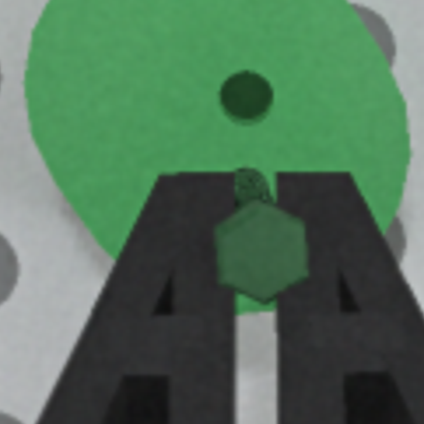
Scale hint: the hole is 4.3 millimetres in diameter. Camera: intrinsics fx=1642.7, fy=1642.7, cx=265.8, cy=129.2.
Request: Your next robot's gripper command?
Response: Swing the gripped bolt's back end 3° left, pivoting on its tip. Shift the gripped bolt 2.3 mm up in the image. Then push it straight in.
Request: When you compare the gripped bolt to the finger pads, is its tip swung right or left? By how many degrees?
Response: 3° left
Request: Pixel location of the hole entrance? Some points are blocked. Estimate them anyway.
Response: (246, 98)
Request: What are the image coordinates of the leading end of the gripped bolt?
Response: (245, 188)
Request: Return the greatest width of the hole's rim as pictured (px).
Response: 55
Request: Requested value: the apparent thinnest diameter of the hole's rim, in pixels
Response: 55
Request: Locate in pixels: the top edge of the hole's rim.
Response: (246, 70)
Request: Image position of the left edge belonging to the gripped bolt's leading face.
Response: (222, 189)
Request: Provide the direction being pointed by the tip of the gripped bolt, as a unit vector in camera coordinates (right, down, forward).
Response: [-0.06, -0.16, 0.98]
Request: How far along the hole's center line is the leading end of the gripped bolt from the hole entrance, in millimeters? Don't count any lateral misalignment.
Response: Unclear when looking along the axis: probably 14 to 27 mm. A side view would help.
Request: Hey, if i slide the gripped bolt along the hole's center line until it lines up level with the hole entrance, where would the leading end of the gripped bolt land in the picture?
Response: (246, 127)
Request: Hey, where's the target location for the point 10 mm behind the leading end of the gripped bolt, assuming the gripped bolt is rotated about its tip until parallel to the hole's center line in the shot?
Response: (245, 223)
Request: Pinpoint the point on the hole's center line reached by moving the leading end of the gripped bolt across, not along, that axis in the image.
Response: (245, 153)
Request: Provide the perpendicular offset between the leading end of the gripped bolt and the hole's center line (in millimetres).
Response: 2.3
